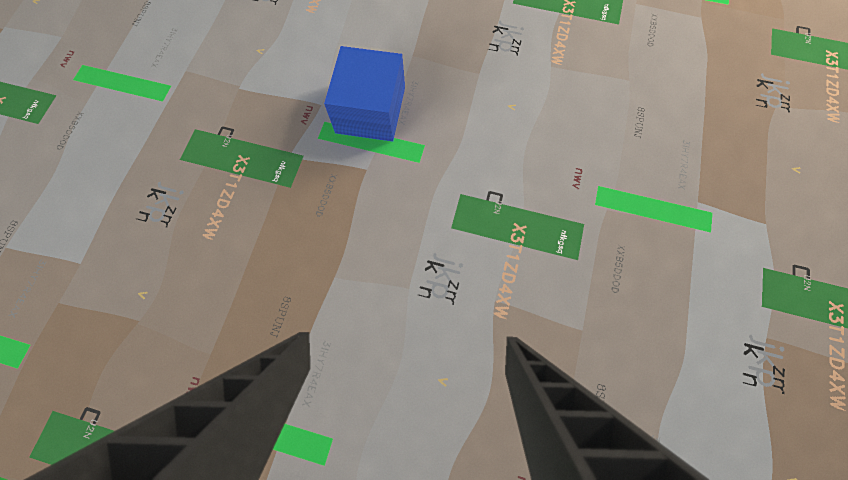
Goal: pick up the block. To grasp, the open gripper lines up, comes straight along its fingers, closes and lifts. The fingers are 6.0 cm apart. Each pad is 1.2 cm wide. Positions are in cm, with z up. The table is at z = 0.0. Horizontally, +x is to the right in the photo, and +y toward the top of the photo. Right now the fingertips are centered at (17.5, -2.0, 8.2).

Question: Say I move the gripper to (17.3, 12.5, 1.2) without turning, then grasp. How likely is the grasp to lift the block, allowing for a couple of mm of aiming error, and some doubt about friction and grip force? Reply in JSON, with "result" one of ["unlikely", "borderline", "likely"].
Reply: {"result": "unlikely"}

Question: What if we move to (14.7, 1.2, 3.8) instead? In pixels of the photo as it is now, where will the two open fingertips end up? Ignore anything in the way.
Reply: (275, 280) and (417, 283)

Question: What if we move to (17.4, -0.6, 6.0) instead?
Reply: (322, 314) and (488, 318)

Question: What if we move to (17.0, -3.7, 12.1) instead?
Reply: (233, 412) and (515, 419)

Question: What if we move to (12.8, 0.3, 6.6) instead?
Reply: (195, 287) and (362, 291)
